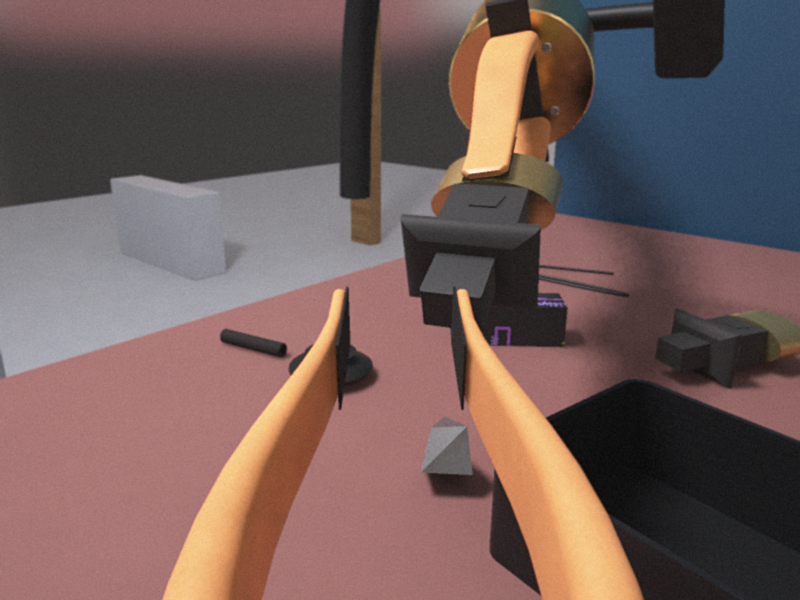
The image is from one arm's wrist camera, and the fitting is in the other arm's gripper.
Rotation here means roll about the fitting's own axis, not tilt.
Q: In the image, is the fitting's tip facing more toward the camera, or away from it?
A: toward
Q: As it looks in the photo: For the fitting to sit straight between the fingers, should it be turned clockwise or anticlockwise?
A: anticlockwise
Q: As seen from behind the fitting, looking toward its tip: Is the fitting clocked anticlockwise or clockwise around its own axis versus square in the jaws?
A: anticlockwise
